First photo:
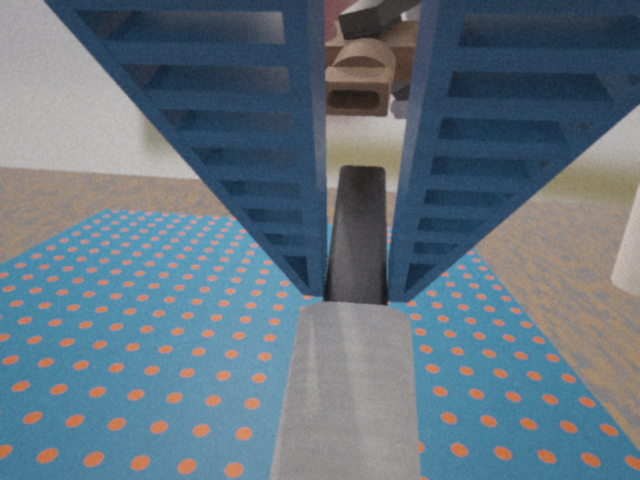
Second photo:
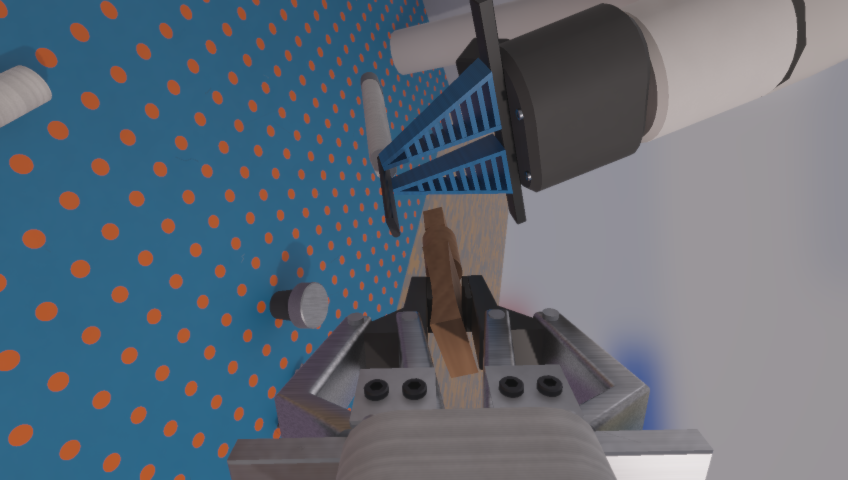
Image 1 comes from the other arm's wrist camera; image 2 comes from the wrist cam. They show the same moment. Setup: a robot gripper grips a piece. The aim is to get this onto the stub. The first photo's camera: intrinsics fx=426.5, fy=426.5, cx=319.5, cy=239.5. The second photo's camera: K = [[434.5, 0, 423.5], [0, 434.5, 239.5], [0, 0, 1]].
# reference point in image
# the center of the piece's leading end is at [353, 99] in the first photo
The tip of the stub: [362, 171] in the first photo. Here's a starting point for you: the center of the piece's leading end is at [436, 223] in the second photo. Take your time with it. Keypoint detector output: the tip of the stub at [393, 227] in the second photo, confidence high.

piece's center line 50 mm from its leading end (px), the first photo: [372, 45]
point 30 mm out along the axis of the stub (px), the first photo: [365, 119]
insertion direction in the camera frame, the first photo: [-0.11, 0.66, -0.74]
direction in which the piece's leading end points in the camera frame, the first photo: [-0.18, 0.61, -0.77]
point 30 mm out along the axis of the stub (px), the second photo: [401, 280]
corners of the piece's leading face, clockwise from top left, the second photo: [422, 211], [441, 206], [450, 235], [432, 239]
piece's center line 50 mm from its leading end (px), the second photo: [450, 315]
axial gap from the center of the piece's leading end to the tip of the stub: 2 mm
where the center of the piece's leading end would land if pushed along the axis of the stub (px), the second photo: [435, 219]
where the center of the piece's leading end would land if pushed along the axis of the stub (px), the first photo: [352, 104]
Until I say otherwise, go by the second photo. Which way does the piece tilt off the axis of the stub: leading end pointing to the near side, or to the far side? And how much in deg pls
far side, 3.9°
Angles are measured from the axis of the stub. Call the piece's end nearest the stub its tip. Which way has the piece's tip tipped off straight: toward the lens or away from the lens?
Away from the lens, by 3.9°.
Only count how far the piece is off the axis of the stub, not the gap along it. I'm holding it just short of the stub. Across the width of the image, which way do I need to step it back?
To the left.
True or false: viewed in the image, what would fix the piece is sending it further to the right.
False
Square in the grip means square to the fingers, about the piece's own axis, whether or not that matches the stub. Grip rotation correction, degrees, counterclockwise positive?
-13.2°
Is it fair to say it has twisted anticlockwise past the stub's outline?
No
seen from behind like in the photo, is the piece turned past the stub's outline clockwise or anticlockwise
clockwise
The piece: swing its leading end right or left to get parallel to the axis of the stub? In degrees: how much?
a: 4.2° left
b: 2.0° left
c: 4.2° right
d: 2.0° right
a
